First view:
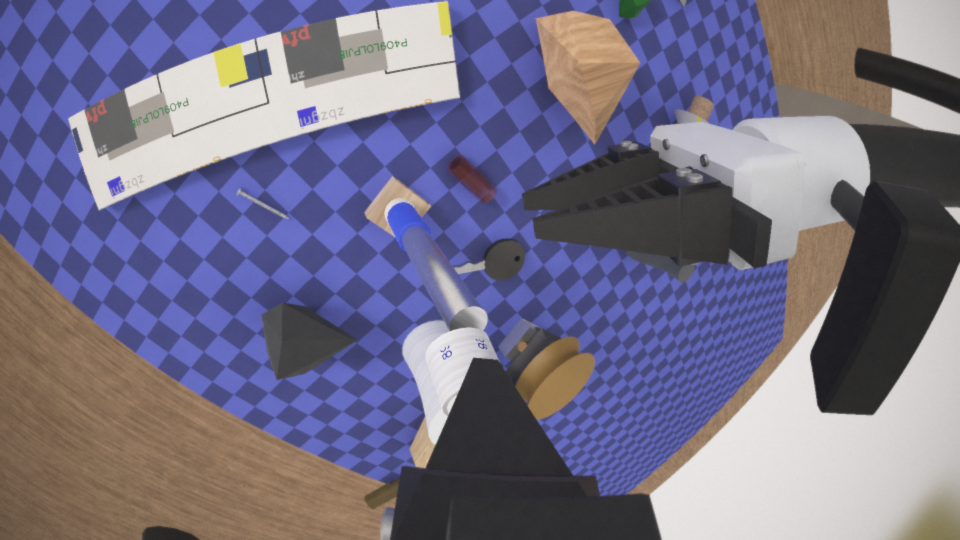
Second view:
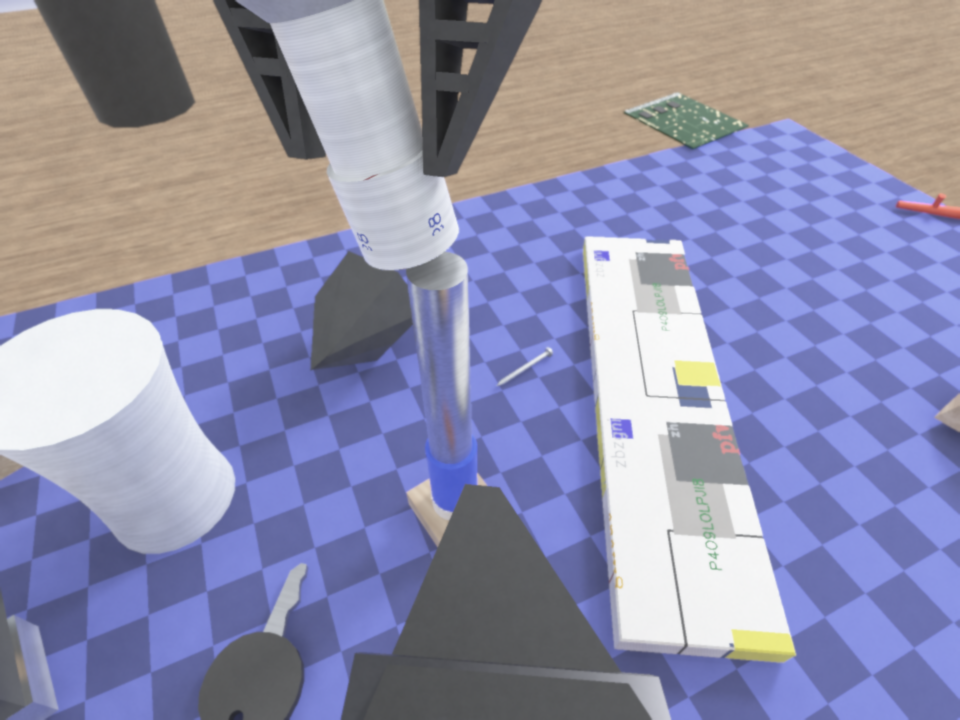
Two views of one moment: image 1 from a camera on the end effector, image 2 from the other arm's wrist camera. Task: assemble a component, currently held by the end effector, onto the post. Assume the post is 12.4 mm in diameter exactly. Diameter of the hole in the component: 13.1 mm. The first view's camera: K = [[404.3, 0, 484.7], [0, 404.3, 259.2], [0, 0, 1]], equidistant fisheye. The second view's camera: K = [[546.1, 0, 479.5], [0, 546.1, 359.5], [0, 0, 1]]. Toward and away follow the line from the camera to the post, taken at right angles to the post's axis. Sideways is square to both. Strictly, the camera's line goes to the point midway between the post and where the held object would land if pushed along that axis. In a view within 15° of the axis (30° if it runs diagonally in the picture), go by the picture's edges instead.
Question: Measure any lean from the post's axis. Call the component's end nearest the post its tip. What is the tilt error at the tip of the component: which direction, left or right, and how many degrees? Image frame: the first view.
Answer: Right, 7°
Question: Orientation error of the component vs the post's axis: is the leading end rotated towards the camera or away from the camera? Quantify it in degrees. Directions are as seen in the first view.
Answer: Towards, 12 deg
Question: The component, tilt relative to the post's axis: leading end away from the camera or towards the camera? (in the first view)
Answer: Towards
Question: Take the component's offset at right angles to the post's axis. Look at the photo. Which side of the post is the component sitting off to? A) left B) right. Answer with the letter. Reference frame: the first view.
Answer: A
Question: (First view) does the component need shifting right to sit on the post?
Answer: yes
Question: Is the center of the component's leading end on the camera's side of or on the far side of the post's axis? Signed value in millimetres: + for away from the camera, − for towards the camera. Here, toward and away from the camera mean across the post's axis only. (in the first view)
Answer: 4.2
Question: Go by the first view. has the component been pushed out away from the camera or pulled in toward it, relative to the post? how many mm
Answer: pushed out away from the camera, 4.2 mm
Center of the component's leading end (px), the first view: [457, 348]
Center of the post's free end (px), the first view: [468, 323]
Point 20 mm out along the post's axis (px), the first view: [496, 365]
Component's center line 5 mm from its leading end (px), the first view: [462, 361]
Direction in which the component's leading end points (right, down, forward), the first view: [-0.34, -0.65, 0.68]
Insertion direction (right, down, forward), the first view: [-0.39, -0.44, 0.81]
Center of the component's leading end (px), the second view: [411, 241]
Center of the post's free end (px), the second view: [436, 269]
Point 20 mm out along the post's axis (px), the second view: [429, 179]
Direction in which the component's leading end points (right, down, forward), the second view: [0.23, 0.71, 0.67]
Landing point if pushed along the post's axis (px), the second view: [412, 251]
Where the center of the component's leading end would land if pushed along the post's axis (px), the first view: [454, 343]
